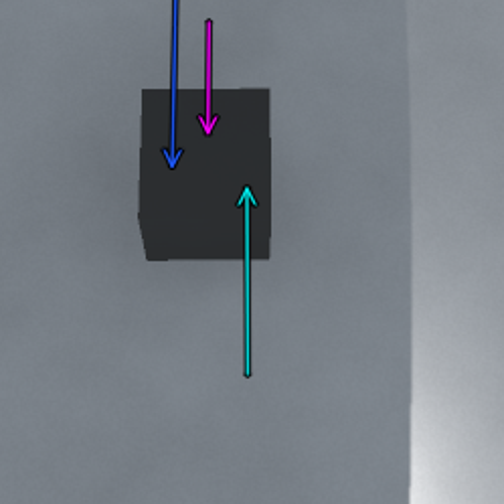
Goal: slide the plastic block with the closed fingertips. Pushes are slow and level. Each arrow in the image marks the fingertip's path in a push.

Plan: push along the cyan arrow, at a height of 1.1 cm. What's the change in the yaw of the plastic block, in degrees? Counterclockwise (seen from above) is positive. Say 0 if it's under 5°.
20
